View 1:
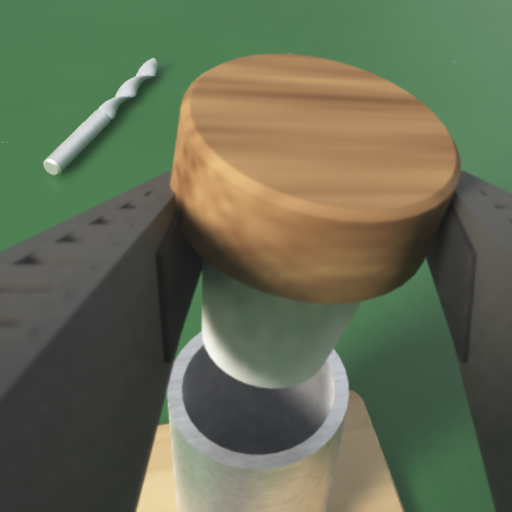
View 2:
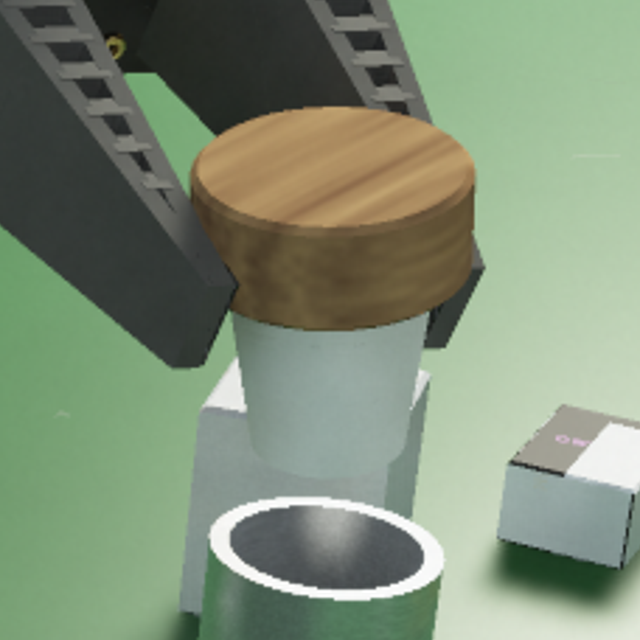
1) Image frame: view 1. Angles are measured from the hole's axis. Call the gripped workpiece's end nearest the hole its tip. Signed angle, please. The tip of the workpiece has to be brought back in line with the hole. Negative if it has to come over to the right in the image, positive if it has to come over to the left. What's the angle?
-8°

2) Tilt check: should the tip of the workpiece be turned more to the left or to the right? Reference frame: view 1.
right

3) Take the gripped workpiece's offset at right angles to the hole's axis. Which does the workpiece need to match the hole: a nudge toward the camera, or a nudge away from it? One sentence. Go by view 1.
It needs a nudge away from the camera.

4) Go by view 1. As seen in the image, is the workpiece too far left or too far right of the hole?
Too far right

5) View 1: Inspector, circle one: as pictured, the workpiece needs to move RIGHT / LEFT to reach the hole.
Left

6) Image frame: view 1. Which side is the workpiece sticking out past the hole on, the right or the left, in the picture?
right

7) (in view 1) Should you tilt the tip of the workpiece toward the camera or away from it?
away

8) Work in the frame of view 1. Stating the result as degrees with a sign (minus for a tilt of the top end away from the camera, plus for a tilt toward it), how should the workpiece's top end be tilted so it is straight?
+3°
